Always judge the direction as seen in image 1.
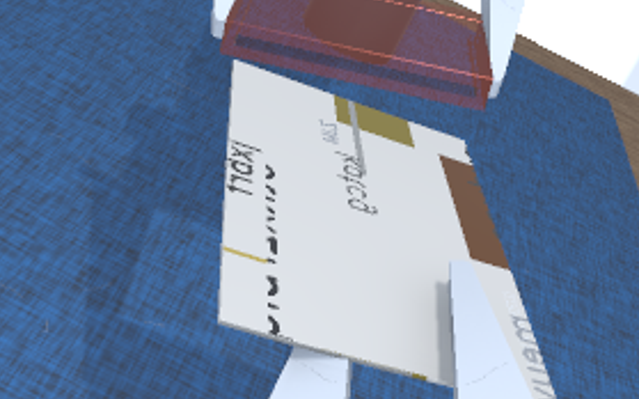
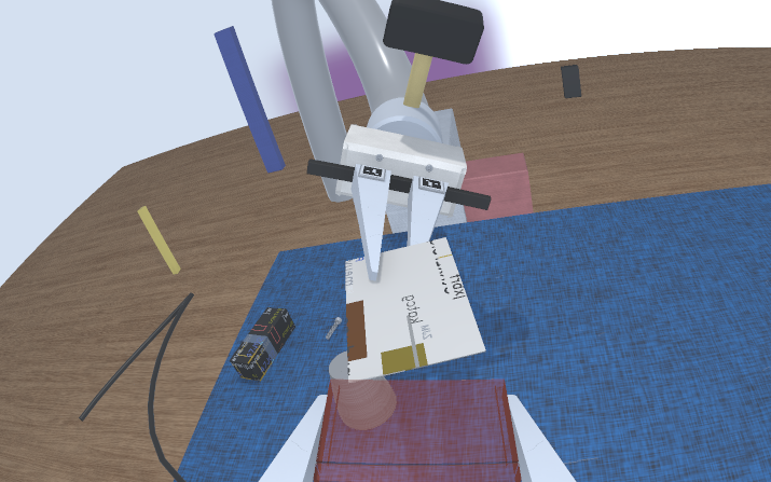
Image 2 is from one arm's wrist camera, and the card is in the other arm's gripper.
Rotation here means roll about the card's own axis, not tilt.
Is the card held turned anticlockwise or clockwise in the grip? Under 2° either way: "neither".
Clockwise
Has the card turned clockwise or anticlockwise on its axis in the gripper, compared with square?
Clockwise
